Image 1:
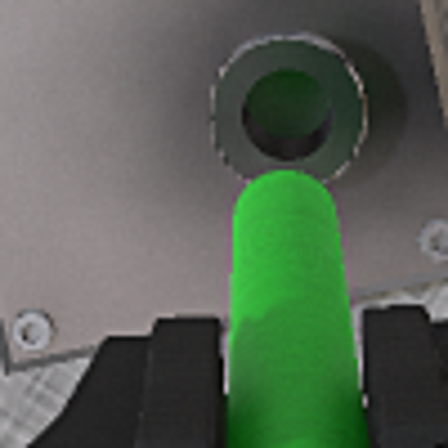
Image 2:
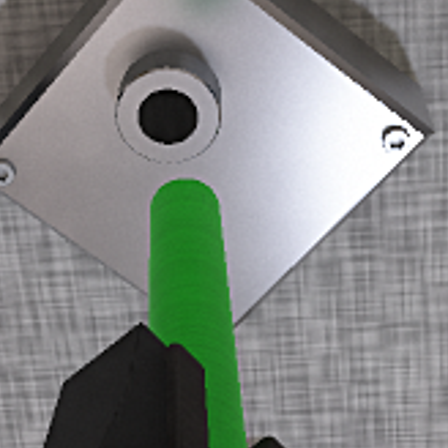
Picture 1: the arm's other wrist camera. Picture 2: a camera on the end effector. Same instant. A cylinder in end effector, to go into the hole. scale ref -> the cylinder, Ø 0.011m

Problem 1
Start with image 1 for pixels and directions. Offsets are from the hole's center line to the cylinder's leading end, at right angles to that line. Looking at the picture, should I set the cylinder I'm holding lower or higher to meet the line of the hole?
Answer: higher
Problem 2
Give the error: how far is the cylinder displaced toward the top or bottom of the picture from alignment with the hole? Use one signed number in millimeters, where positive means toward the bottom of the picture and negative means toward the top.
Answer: +6.2 mm
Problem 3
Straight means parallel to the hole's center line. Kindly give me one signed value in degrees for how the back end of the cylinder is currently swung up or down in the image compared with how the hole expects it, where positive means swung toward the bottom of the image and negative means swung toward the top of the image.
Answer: +5°
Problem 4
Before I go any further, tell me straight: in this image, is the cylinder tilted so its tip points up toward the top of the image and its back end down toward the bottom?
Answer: Yes
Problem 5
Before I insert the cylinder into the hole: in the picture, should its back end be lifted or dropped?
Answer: Lifted
